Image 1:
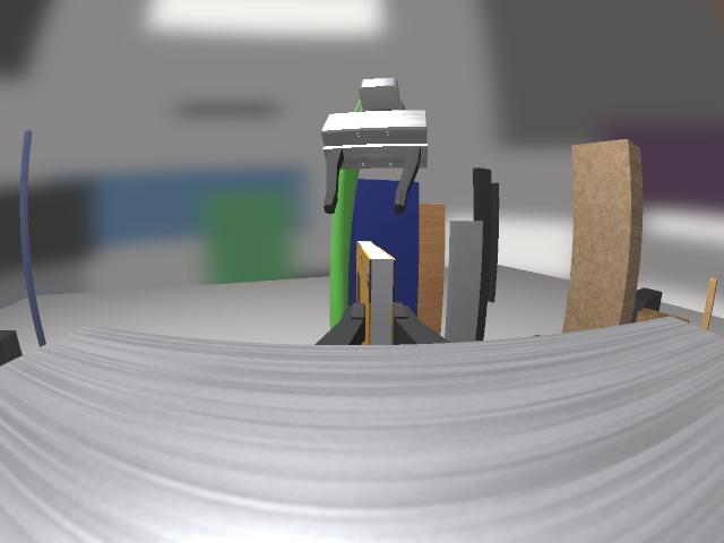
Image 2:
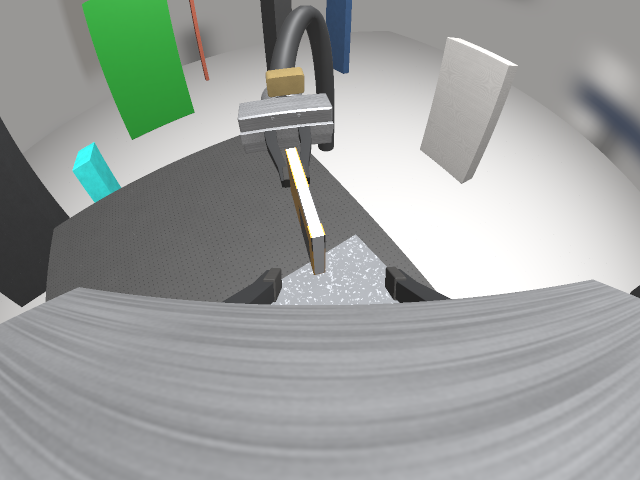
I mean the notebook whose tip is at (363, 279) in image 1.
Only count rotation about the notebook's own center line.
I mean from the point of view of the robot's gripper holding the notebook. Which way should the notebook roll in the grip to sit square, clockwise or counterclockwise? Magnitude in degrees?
1° counterclockwise
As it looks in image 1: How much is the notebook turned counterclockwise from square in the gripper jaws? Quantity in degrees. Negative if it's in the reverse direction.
-1
